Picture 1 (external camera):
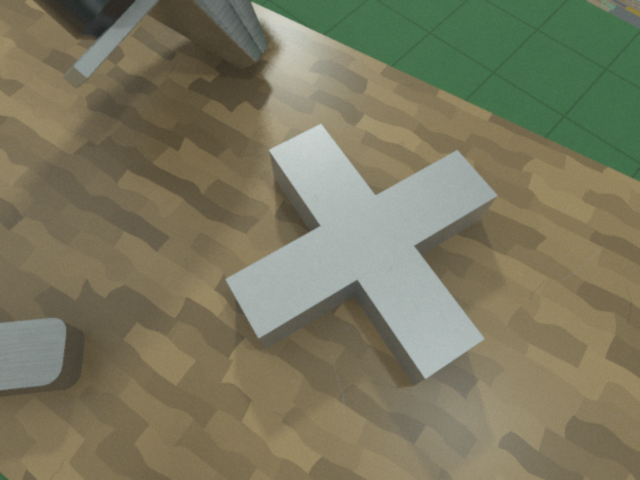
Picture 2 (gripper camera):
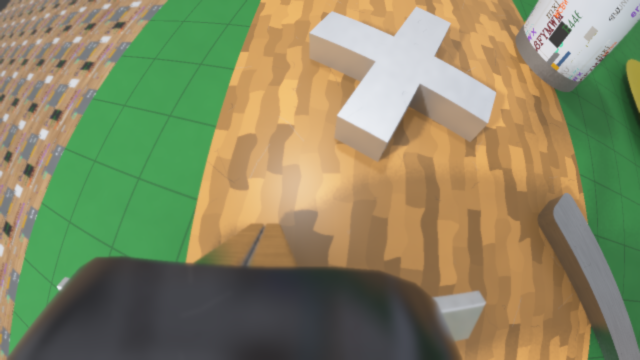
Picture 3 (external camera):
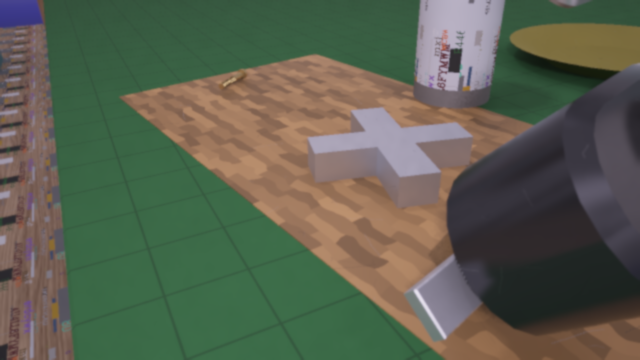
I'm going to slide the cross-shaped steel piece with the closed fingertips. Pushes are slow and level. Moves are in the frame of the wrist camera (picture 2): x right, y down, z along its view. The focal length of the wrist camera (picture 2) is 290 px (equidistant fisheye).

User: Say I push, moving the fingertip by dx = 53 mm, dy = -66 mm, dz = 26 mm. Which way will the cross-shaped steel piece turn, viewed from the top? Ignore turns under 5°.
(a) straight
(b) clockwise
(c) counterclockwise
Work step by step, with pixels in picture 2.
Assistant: The push goes from (266, 236) to (382, 94).
In picture 2, it goes mostly up.
The center of mass is at (401, 70).
The push's line passes through the center of mass.
Pushing up, through the center of mass, slides it with almost no turn.
Answer: a
